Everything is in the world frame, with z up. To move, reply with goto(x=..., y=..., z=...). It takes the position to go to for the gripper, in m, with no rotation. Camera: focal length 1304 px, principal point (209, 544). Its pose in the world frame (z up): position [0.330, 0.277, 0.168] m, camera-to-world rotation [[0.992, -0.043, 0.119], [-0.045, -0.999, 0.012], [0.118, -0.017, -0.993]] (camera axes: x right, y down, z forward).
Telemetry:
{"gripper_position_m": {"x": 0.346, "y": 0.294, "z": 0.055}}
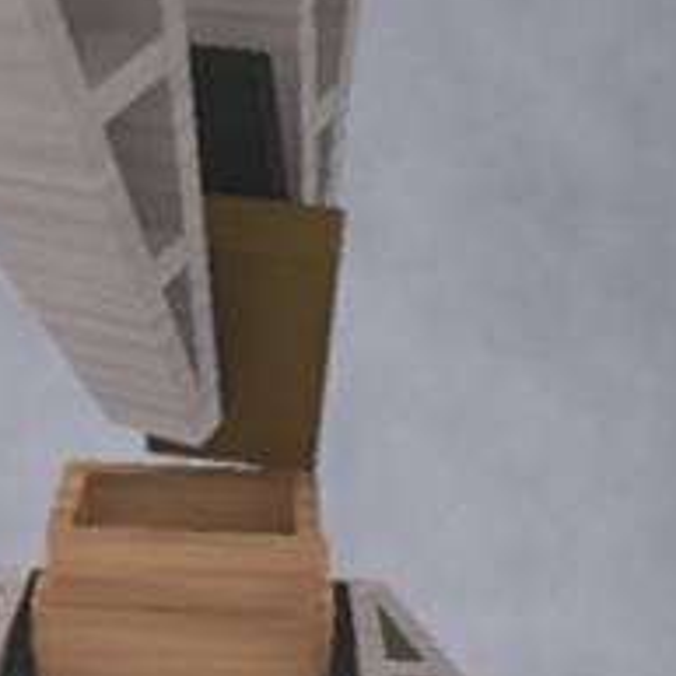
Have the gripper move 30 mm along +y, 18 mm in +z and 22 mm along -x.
goto(x=0.324, y=0.324, z=0.073)

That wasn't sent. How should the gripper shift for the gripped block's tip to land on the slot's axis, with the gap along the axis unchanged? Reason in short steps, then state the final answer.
Now at {"x": 0.346, "y": 0.294, "z": 0.055}
Move by {"x": -0.005, "y": -0.004, "z": 0.006}
x: 0.346 - 0.005 = 0.341
y: 0.294 - 0.004 = 0.290
z: 0.055 + 0.006 = 0.061
So: goto(x=0.341, y=0.290, z=0.061)
